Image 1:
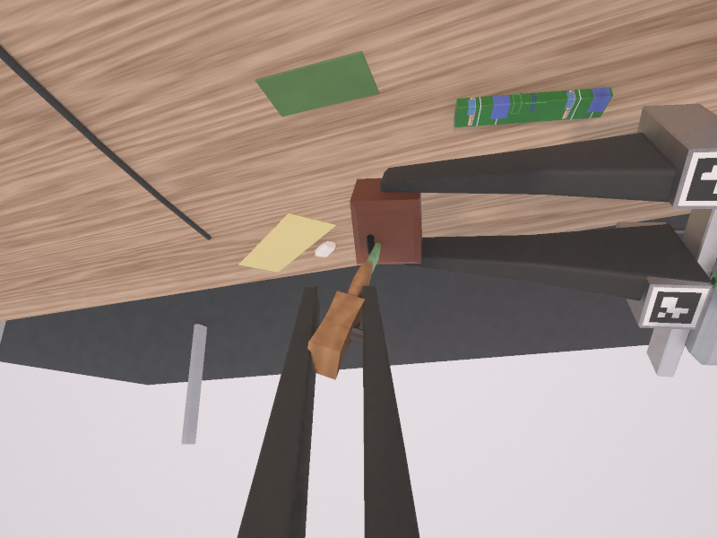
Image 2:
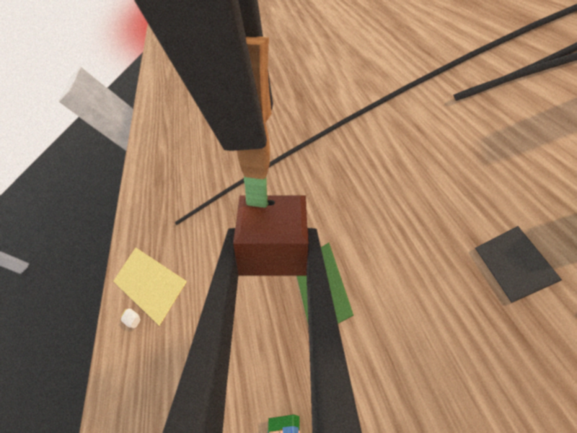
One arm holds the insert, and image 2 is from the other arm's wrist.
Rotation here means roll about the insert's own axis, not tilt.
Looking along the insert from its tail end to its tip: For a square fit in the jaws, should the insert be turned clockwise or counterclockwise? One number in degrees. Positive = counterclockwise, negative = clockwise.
8
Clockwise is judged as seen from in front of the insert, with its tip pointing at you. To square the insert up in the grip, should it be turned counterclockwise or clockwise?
Clockwise
